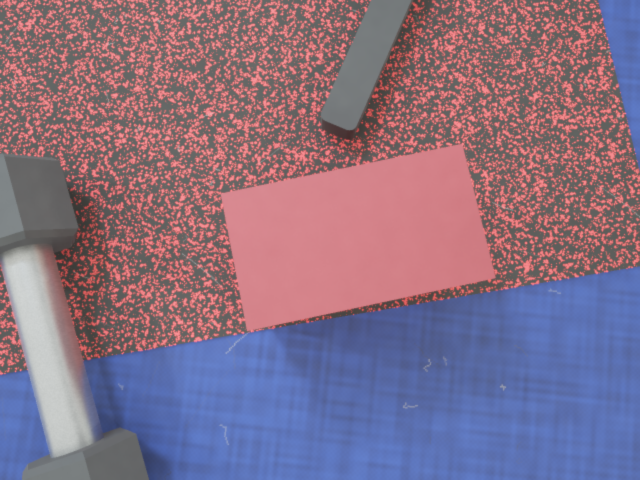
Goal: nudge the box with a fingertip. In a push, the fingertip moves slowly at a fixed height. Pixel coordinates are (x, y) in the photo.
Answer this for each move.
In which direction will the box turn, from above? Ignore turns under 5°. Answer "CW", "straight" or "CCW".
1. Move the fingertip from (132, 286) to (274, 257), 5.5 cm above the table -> straight
